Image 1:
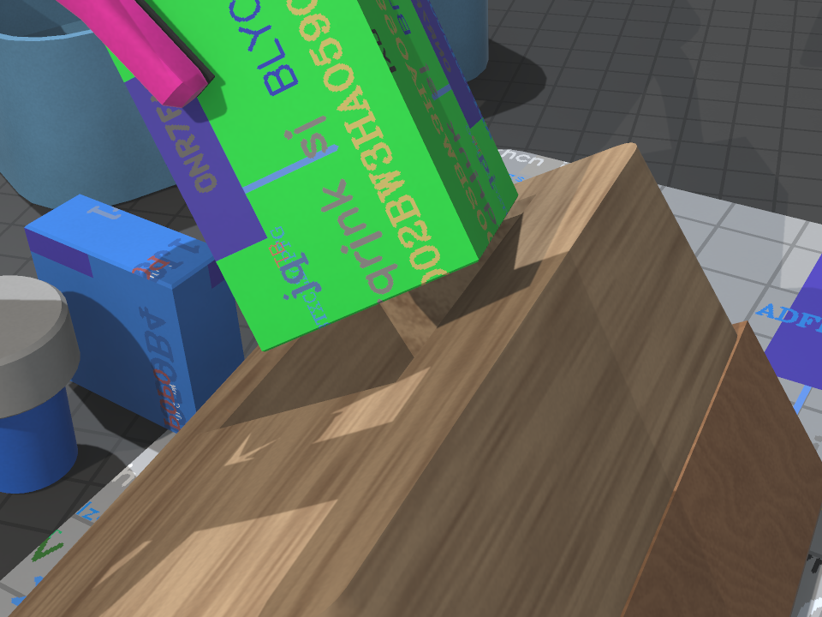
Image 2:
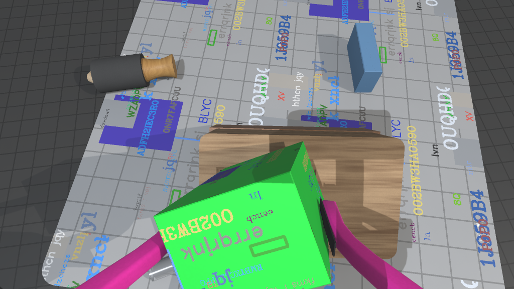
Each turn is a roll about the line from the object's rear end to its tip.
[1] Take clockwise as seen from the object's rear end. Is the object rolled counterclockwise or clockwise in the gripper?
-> counterclockwise
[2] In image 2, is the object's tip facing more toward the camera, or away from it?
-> away
